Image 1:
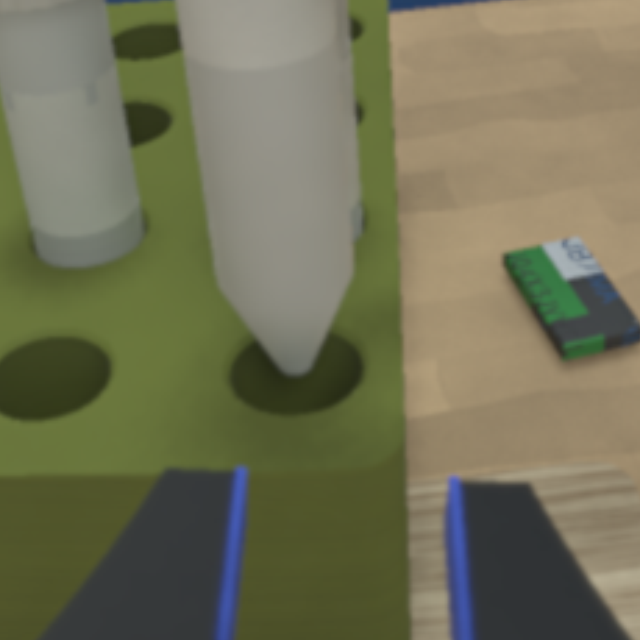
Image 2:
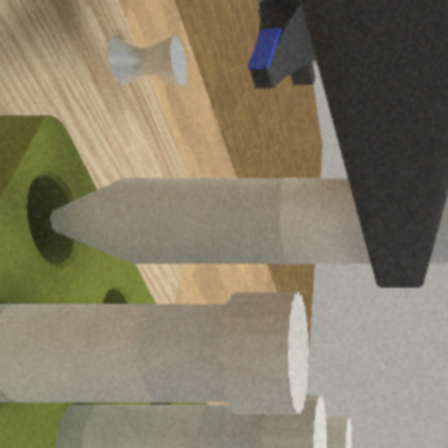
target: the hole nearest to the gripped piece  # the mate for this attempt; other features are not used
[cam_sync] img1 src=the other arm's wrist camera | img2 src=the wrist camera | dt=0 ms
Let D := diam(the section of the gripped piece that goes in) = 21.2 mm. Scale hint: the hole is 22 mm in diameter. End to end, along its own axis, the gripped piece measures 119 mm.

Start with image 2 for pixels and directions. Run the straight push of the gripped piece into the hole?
Yes. It's lined up and straight, so slide it straight in.
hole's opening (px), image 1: (296, 365)
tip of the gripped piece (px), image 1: (295, 363)
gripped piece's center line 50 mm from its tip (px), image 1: (265, 92)
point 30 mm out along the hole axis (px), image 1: (279, 211)
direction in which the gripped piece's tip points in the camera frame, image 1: [0.08, 0.80, 0.59]
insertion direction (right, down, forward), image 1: [0.08, 0.80, 0.59]
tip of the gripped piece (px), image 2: (56, 221)
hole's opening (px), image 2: (55, 220)
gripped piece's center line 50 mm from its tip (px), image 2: (251, 221)
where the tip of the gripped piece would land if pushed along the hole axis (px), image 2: (55, 221)
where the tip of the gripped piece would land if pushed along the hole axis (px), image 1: (295, 364)
